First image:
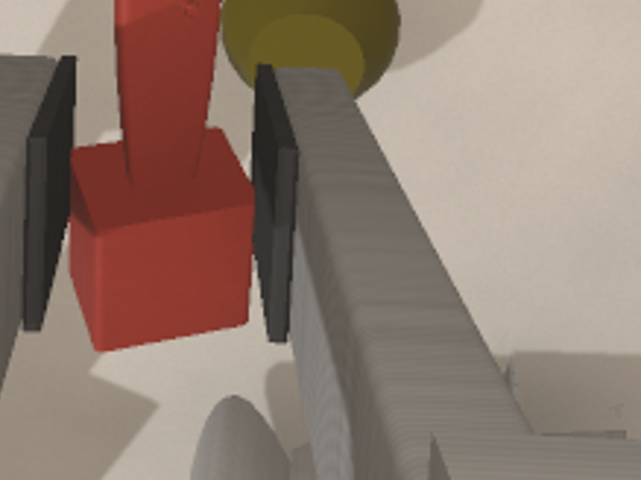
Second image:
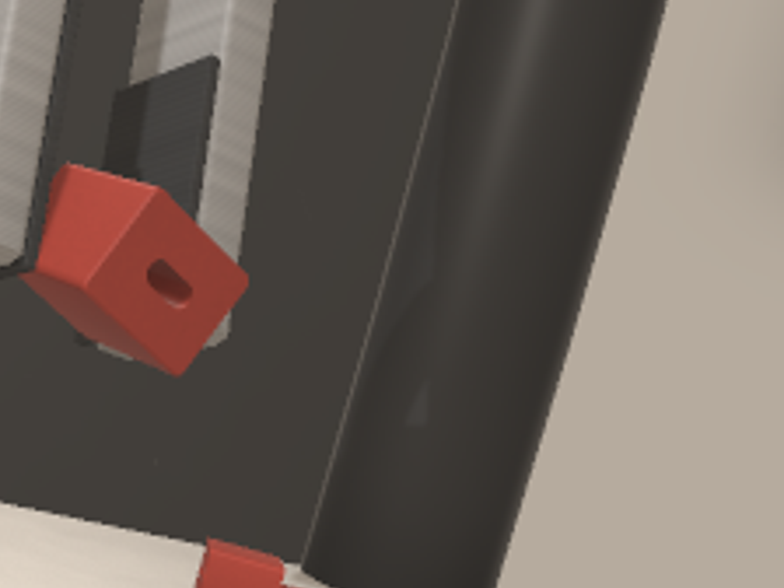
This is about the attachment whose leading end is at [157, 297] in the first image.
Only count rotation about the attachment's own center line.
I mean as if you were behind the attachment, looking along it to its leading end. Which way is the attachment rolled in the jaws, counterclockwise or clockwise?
Counterclockwise

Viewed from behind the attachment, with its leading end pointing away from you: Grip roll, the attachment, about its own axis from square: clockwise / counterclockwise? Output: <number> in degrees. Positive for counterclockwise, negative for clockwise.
18

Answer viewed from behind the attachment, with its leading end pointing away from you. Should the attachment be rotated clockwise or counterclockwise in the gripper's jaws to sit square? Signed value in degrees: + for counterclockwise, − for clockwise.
-18

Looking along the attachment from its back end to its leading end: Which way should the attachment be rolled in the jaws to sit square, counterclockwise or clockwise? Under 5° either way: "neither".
Clockwise
